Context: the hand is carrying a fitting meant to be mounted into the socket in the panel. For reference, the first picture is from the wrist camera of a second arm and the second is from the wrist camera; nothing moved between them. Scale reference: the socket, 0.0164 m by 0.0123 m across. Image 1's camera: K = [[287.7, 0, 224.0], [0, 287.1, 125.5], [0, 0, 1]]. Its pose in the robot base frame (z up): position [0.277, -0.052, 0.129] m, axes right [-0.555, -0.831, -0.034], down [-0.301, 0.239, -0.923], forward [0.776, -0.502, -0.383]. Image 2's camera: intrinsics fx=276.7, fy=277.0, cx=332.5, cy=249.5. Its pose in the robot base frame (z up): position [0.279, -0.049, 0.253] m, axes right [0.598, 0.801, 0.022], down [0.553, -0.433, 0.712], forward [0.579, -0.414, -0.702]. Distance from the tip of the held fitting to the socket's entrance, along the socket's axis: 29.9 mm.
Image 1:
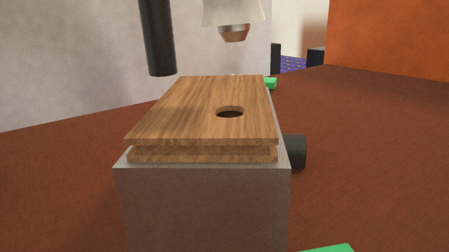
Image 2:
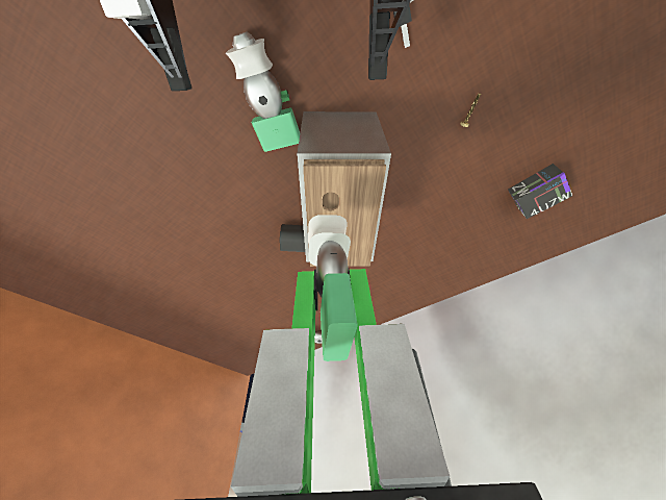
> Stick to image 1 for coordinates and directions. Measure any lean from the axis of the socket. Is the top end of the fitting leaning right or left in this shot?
Left.
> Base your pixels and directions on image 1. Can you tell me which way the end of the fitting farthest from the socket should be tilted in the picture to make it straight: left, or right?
Right
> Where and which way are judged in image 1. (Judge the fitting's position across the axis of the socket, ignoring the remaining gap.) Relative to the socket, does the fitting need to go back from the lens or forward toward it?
Back from the lens, 3 mm.
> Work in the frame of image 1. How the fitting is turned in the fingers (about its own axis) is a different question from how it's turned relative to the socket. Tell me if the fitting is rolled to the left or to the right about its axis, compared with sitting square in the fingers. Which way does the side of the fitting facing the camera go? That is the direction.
left
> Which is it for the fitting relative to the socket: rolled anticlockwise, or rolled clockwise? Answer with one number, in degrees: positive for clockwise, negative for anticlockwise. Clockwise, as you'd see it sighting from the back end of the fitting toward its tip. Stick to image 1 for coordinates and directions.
5
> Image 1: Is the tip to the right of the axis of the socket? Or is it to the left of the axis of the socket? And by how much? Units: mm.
right, 3 mm
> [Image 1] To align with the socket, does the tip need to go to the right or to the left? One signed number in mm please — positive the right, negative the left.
-3
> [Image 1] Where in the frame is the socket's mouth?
(229, 110)
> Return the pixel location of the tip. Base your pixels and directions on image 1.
(235, 40)
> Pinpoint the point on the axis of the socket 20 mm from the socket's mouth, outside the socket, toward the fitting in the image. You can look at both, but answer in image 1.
(228, 64)
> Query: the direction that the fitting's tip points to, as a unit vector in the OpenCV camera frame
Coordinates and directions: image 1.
[0.10, 0.92, 0.38]
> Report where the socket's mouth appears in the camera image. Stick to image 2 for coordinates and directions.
(330, 202)
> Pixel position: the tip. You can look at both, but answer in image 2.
(326, 225)
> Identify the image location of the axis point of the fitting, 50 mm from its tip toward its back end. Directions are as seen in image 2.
(333, 287)
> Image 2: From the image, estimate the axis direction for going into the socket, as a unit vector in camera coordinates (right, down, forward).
[-0.02, -0.71, 0.70]
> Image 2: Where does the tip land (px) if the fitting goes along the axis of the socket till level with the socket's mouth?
(326, 198)
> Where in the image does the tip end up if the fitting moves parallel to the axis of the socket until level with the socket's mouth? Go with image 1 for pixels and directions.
(236, 113)
